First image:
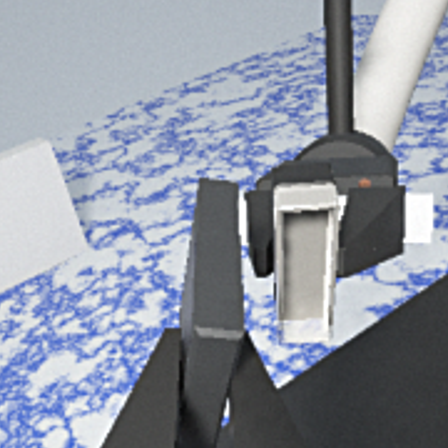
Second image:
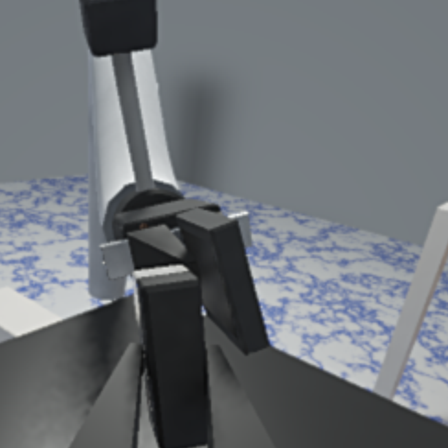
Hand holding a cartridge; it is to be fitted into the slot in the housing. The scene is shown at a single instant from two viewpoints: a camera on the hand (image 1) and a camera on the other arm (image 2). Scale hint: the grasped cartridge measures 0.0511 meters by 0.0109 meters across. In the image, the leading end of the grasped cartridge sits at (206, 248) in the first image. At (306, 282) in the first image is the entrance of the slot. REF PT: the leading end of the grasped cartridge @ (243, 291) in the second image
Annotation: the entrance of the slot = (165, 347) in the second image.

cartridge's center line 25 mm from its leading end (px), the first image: (205, 306)
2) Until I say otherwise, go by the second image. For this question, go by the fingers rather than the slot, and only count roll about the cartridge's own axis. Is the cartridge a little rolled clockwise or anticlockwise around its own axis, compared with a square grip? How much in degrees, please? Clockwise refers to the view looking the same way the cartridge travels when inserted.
7.0° clockwise
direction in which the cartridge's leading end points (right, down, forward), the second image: [0.21, 0.30, -0.93]
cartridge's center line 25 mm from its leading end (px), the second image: (222, 277)
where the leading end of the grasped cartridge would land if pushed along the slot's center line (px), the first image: (206, 248)
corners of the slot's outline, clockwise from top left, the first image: (282, 213), (333, 209), (326, 339), (284, 341)
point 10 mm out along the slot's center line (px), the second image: (160, 337)
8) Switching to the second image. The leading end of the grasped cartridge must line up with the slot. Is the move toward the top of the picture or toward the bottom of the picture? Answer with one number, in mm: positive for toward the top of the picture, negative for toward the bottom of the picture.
-19.1
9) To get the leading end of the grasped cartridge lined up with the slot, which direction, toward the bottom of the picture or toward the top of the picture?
down
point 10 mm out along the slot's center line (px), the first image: (310, 304)
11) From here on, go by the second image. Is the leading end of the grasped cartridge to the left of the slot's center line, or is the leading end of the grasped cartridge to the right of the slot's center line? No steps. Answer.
right
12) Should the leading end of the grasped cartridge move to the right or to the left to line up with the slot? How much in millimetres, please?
29.0 mm left
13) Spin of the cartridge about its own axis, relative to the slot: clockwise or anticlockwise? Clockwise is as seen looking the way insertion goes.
clockwise
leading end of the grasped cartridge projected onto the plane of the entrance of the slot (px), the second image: (243, 291)
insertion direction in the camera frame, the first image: [0.01, -0.69, 0.73]
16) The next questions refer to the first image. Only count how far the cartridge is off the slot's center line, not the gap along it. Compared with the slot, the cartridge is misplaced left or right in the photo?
Left
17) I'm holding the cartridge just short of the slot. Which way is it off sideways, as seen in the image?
Left.
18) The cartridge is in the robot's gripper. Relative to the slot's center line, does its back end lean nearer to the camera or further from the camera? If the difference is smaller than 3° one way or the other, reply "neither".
neither
